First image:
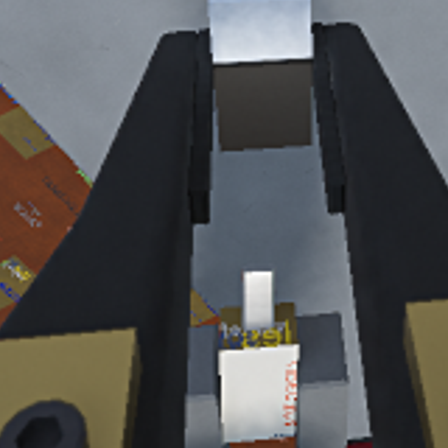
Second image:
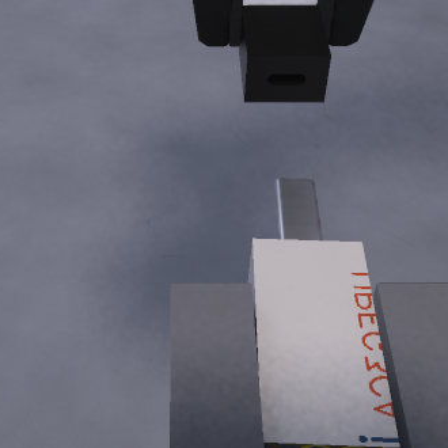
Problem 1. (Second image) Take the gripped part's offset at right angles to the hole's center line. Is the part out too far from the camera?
No
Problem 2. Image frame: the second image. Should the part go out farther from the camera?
Yes
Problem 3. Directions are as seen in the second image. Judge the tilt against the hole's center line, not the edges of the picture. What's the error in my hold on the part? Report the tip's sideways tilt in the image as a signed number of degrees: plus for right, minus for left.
2°
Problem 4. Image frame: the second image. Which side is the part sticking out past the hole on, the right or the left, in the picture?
left
